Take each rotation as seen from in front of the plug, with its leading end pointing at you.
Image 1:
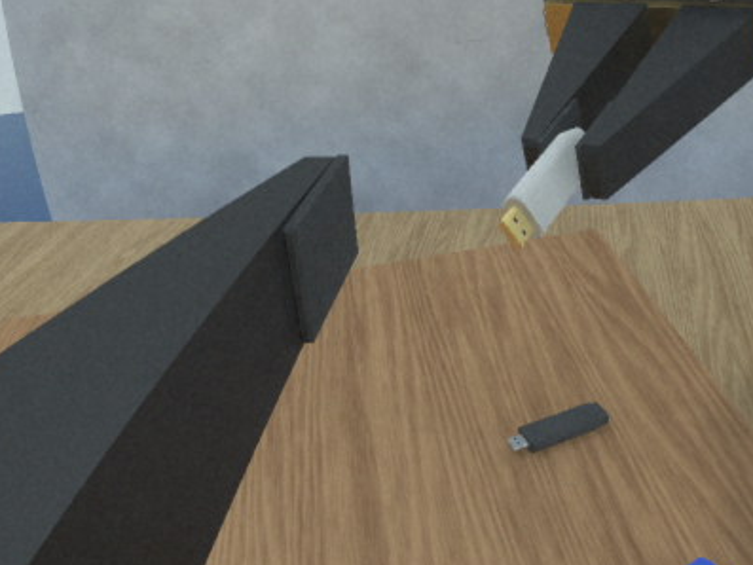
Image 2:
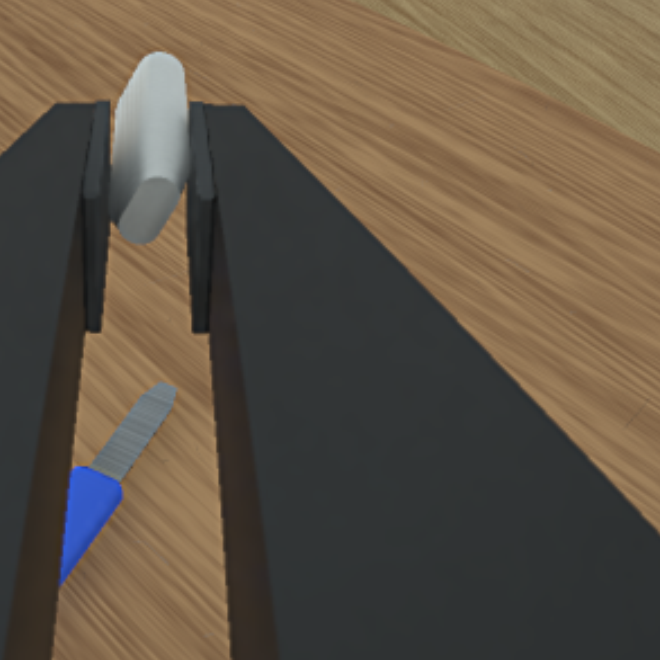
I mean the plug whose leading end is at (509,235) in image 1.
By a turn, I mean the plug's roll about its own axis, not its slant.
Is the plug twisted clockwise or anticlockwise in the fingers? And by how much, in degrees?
27 degrees anticlockwise
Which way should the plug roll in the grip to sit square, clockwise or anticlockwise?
Clockwise
